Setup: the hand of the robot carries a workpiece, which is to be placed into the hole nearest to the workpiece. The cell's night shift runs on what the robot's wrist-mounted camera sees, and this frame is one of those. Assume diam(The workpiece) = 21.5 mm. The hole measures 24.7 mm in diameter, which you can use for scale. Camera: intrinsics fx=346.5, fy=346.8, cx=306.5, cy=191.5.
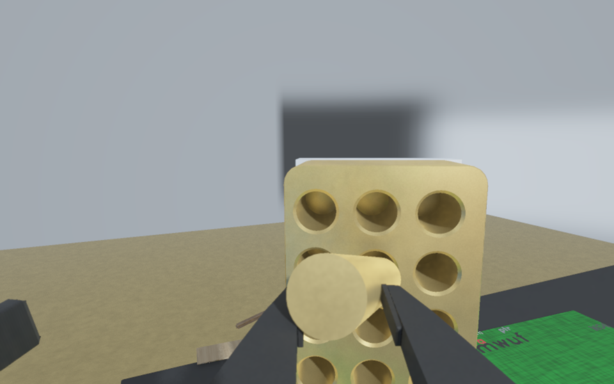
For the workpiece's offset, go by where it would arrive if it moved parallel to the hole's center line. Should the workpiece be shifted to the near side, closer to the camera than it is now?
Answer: No

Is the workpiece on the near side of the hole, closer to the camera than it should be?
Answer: Yes

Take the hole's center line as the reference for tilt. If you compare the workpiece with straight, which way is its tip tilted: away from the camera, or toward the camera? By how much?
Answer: Away from the camera, 22 degrees

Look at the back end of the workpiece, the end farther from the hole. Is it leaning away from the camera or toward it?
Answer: Toward it

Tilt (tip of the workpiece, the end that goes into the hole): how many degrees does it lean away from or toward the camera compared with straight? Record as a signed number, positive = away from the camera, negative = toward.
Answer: 22°

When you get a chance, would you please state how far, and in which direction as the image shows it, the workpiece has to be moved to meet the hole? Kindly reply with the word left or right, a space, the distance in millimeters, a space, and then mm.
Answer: left 2 mm

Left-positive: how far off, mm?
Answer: -2 mm

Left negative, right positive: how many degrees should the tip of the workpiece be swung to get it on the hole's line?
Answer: -8°

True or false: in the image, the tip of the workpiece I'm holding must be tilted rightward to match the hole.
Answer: False

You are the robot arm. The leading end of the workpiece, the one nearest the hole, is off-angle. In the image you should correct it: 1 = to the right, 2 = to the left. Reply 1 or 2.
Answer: 2
